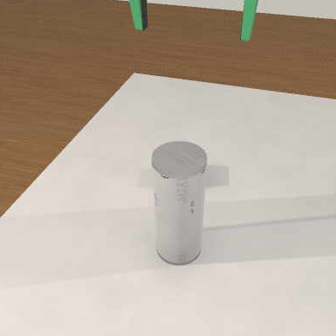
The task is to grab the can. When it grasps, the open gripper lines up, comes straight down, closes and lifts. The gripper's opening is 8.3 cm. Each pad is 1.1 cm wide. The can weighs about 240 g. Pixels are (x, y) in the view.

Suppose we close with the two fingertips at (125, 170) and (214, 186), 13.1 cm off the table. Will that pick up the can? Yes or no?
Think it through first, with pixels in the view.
Way in: clear.
The fingers overlap it by 0.3 cm from their tips.
They meet a corner or a slope.
That's too steep for friction to hold.
Answer: No
